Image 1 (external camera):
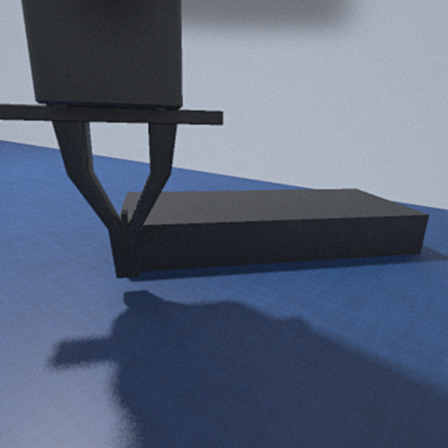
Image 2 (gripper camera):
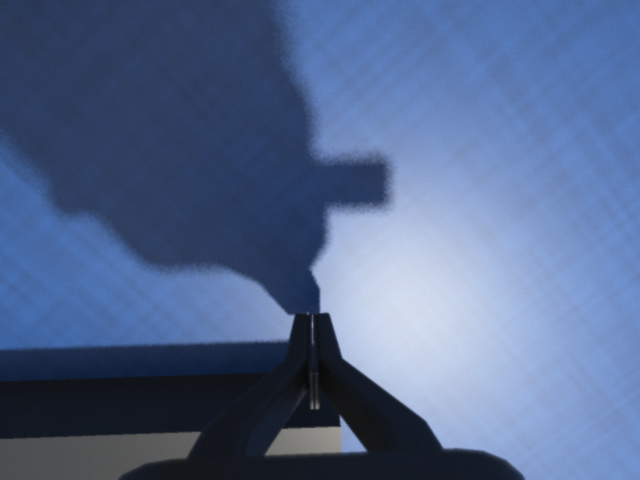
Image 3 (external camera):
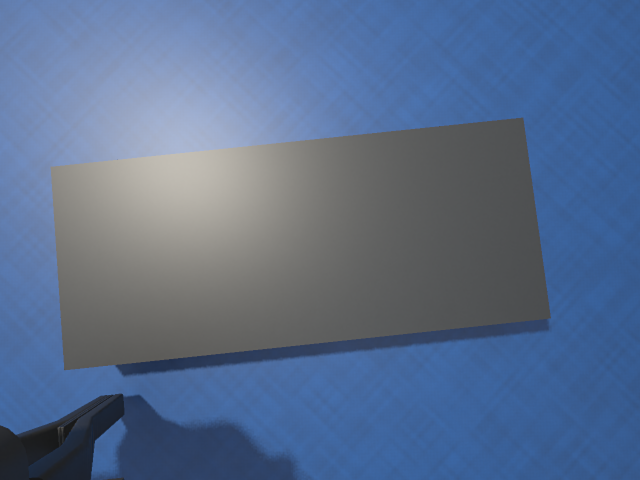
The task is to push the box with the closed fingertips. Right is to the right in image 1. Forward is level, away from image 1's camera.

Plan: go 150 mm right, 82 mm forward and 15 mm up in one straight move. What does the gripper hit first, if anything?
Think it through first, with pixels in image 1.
Path of the gripper's tip: (128, 273) to (369, 207)
Height above the table: 10 mm to 25 mm
After 57 mm, a finger hits the box at (240, 221).
Answer: The box
